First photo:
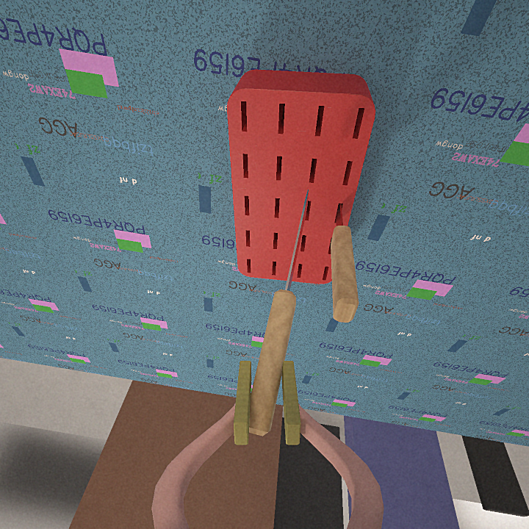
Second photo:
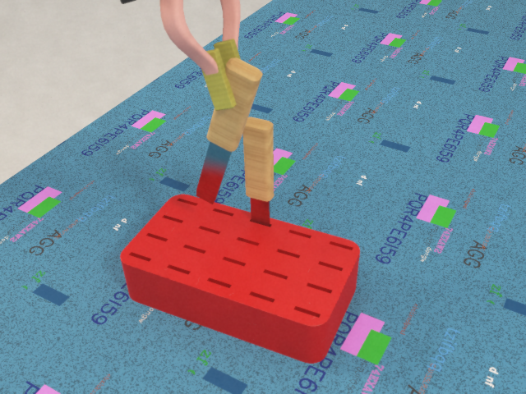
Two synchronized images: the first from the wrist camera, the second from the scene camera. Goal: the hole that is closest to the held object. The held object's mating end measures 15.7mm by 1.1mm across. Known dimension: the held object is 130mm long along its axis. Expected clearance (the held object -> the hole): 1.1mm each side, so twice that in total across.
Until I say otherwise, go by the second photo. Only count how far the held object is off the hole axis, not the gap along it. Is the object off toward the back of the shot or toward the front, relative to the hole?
Toward the front
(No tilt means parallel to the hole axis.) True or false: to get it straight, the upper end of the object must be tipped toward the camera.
False
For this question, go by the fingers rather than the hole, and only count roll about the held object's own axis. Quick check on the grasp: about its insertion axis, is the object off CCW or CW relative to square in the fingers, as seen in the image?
CCW
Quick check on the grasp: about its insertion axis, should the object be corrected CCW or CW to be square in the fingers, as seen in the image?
CW
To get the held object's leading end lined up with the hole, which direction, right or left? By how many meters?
right, 0.0013 m
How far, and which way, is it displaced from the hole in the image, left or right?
1.3 mm left
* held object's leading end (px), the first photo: (307, 196)
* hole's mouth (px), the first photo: (312, 171)
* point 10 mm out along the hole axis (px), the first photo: (312, 178)
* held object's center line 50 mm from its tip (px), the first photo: (291, 270)
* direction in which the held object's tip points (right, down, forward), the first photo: [0.23, -0.89, 0.40]
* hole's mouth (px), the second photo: (209, 229)
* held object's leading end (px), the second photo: (204, 200)
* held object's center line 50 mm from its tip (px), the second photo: (217, 156)
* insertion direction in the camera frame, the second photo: [0.02, 0.77, 0.64]
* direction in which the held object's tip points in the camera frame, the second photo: [-0.25, 0.57, 0.79]
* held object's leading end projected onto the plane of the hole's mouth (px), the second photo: (207, 232)
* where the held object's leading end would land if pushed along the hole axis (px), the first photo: (308, 171)
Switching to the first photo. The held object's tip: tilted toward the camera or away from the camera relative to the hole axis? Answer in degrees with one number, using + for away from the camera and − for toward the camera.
-20
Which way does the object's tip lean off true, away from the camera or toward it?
Toward
